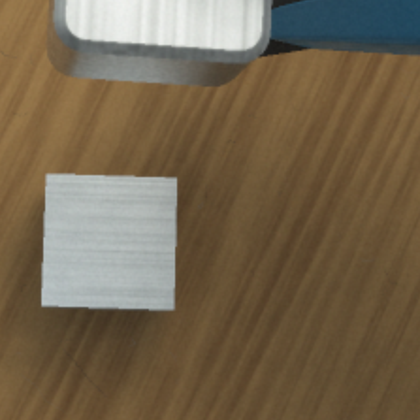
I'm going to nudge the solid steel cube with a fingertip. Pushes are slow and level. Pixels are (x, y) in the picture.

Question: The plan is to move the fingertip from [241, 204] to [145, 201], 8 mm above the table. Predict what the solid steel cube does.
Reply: It slides, and turns counterclockwise by about 10° (seen from above).
